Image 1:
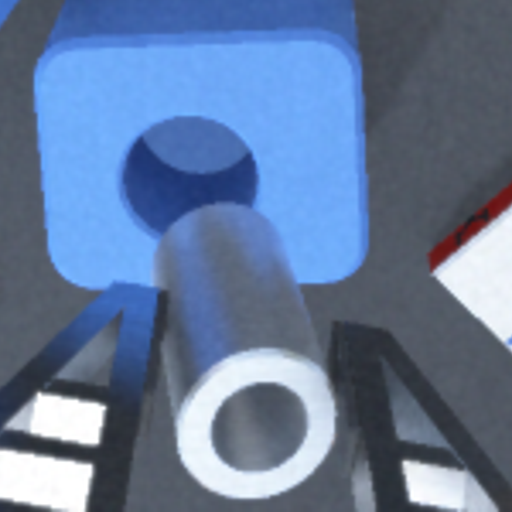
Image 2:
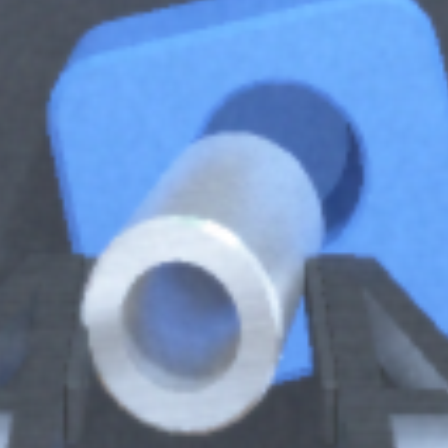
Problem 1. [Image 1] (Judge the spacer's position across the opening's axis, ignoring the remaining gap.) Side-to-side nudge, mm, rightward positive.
-4.6 mm
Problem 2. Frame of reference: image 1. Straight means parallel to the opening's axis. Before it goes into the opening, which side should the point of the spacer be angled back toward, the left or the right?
It should be angled back toward the right.
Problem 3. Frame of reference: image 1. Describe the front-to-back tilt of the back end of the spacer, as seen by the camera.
Leaning toward the camera
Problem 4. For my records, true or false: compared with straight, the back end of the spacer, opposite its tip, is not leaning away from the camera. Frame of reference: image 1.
True
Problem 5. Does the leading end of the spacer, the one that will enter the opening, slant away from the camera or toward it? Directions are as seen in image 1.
away
